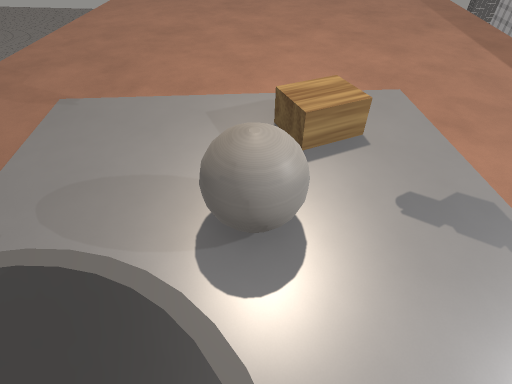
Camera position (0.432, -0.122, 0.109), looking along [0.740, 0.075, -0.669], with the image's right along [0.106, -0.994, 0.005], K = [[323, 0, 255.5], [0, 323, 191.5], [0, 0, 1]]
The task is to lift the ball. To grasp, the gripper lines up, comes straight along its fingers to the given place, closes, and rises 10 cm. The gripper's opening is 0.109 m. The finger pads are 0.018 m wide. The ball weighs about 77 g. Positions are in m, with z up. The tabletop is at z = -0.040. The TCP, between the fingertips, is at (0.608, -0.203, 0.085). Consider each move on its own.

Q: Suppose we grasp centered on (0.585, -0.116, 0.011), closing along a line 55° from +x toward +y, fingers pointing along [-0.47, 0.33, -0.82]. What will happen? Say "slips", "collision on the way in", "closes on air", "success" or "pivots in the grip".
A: slips

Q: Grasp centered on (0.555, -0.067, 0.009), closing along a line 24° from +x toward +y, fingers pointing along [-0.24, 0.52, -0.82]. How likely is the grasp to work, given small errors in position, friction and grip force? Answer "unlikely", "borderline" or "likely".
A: unlikely

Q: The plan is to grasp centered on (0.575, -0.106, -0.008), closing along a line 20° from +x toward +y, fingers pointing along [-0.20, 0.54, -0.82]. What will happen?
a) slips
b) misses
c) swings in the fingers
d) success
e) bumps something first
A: d
